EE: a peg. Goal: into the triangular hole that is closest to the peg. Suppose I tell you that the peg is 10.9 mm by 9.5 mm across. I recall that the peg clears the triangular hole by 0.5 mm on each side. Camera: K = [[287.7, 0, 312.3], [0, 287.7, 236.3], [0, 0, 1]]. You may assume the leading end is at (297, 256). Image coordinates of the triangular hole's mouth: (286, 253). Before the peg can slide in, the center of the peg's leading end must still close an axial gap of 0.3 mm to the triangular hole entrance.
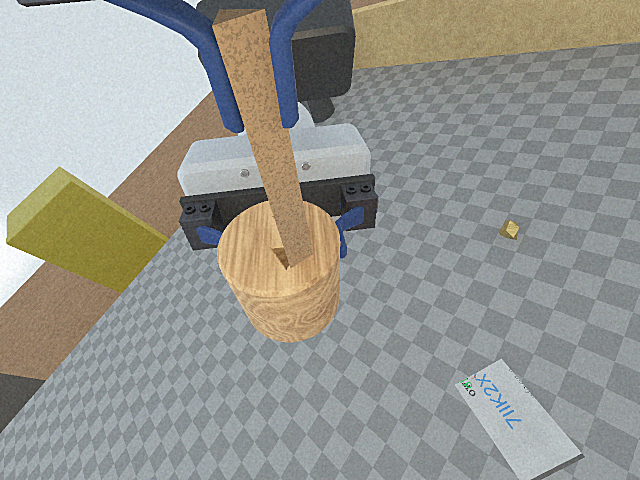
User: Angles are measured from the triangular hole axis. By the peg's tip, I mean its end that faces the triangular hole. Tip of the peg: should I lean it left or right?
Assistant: Left.
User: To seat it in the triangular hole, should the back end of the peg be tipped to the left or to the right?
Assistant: right
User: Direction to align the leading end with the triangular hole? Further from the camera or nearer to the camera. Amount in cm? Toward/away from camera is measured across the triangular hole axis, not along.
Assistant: 0.3 cm further
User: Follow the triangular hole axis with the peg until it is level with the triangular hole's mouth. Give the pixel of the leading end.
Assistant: (297, 256)
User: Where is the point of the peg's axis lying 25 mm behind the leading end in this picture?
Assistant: (286, 213)
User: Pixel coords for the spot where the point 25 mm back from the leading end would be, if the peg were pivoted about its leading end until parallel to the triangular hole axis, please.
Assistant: (290, 213)
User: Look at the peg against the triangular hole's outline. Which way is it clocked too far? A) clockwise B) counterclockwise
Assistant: A
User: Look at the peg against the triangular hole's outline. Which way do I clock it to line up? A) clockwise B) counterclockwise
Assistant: B
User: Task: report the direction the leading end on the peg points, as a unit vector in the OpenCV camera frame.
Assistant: [0.12, 0.62, 0.77]
